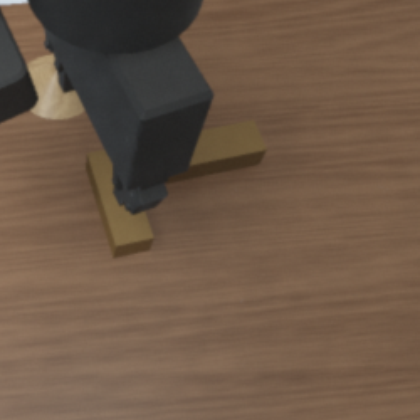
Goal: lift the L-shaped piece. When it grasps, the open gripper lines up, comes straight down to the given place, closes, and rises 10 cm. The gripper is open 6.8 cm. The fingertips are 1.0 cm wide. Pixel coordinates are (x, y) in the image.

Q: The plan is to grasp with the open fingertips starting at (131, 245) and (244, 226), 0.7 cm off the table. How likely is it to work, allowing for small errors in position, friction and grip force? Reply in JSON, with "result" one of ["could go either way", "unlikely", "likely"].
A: {"result": "unlikely"}
